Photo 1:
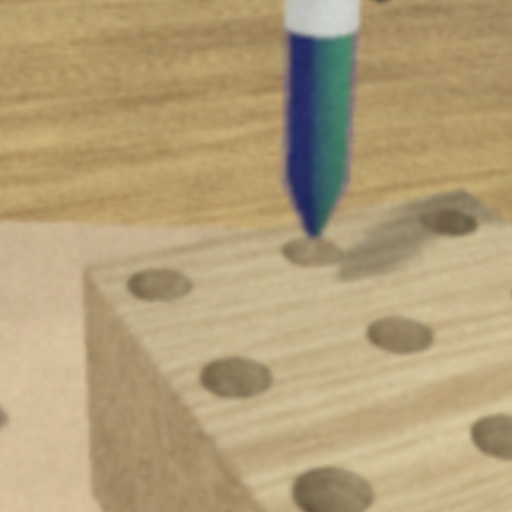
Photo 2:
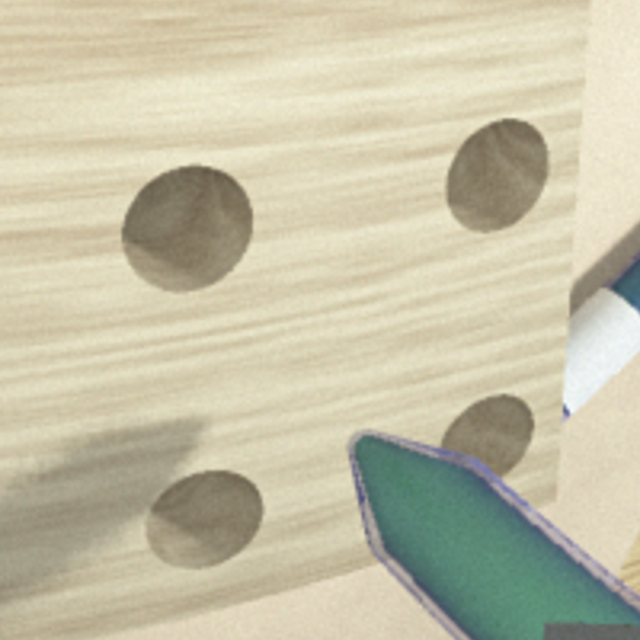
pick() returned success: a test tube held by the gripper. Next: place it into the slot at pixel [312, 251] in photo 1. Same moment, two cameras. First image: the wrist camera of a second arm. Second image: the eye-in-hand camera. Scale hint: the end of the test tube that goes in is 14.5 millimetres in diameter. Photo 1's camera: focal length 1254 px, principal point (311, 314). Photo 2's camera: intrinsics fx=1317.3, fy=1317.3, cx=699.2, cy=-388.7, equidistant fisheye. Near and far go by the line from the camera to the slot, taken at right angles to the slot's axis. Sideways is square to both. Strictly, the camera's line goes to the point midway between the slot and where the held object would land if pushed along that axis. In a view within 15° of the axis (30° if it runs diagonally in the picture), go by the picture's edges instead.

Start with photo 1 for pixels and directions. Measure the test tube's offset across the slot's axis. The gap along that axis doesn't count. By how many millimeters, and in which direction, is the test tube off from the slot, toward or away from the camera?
22.6 mm toward the camera
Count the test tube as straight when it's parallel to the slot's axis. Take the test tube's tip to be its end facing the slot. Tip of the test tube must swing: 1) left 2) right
1
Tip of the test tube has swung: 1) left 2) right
2
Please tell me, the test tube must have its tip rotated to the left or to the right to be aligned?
To the left.
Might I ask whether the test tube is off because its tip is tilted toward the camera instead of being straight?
Yes
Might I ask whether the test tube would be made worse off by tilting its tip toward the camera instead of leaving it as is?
Yes
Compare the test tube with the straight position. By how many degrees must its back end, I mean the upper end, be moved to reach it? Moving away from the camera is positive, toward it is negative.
-2.0°
